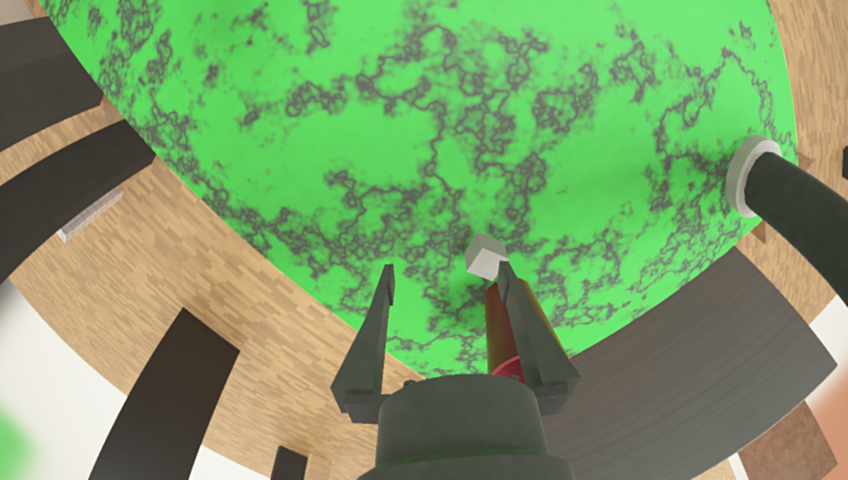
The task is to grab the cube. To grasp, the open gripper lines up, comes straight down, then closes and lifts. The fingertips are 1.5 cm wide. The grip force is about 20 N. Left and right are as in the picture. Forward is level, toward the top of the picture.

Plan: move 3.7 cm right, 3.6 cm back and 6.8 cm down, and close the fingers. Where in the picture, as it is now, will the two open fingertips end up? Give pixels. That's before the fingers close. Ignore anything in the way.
(448, 257) and (520, 255)

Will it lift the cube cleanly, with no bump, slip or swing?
Yes
